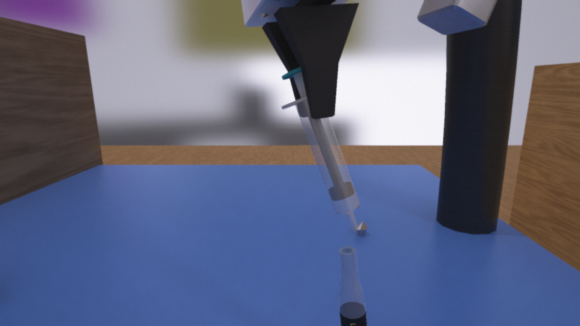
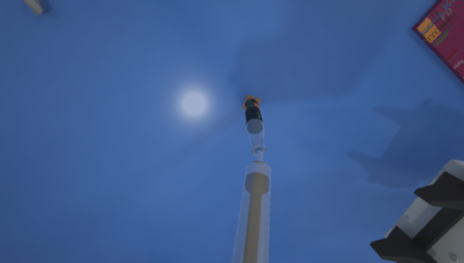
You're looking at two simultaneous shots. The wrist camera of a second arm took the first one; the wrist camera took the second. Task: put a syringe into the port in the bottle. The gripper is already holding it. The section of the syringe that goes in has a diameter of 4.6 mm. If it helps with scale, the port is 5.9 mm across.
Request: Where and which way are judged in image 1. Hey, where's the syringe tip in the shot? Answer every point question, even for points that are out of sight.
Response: [355, 230]

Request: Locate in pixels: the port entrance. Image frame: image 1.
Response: [347, 250]

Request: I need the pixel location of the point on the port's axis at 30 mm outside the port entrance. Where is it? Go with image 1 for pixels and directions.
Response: [343, 201]

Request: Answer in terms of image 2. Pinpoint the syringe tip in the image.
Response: [260, 152]

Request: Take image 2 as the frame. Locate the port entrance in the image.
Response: [258, 150]

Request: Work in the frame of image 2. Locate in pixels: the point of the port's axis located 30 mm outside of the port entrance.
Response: [263, 179]

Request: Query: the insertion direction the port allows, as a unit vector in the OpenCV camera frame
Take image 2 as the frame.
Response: [0.03, -0.47, 0.88]

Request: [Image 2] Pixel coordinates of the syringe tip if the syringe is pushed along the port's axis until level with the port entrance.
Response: [258, 143]

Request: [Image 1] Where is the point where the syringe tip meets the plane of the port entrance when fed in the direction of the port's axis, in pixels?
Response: [357, 247]

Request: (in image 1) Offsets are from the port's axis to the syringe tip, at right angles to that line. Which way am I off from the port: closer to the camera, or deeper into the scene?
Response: Deeper into the scene.

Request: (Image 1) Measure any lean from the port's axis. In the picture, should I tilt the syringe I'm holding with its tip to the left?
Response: Yes

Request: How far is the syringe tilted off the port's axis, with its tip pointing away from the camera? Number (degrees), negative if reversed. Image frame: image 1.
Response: -3
